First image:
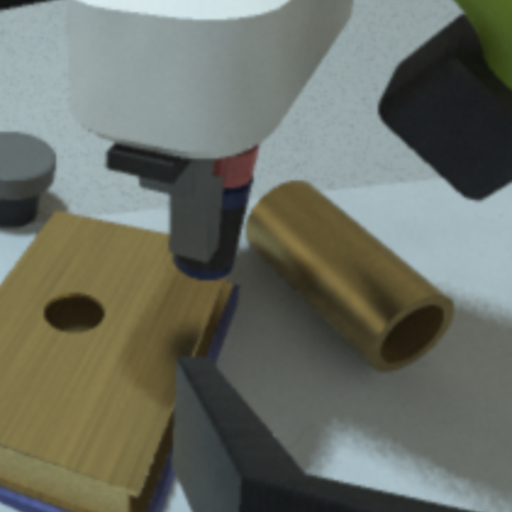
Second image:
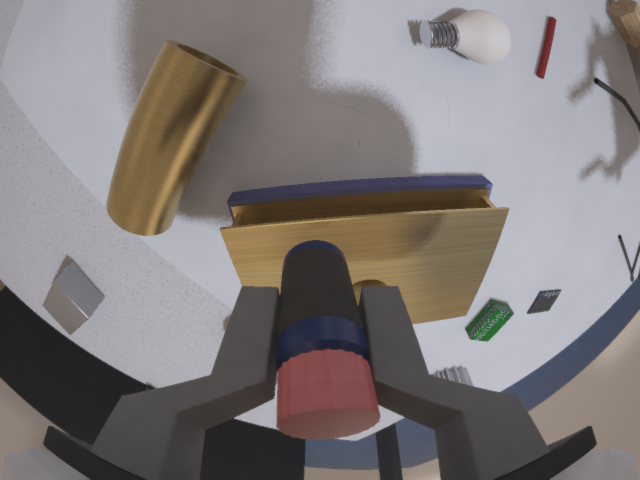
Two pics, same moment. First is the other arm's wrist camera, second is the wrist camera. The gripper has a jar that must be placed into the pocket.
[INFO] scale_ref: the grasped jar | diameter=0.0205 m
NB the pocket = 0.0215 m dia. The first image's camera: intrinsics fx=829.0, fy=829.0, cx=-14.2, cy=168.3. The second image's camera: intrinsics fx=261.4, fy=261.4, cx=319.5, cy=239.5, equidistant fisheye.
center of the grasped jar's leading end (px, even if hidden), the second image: [314, 263]
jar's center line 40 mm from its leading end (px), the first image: [220, 169]
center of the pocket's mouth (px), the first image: [73, 312]
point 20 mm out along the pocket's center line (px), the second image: [372, 330]
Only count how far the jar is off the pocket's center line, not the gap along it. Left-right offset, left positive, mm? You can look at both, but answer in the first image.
-42.9 mm
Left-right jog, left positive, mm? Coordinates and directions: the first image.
42.9 mm
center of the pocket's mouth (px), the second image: [367, 294]
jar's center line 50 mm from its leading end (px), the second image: [327, 415]
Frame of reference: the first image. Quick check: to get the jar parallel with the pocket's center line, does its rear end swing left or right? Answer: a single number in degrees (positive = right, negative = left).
-5
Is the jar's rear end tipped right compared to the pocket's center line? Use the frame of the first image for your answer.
yes
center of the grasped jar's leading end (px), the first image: [201, 263]
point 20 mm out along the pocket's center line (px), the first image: [72, 266]
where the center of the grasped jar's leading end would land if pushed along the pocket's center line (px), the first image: [198, 303]
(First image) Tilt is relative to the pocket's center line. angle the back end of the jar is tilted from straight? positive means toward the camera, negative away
+6°
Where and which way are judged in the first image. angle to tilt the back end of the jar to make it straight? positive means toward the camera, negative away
-6°
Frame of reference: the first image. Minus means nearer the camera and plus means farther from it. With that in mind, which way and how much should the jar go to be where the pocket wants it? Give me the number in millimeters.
-8.2 mm
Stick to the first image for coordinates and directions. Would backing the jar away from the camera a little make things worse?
Yes
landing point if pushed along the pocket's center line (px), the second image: [315, 232]
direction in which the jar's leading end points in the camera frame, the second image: [-0.07, -0.51, 0.86]
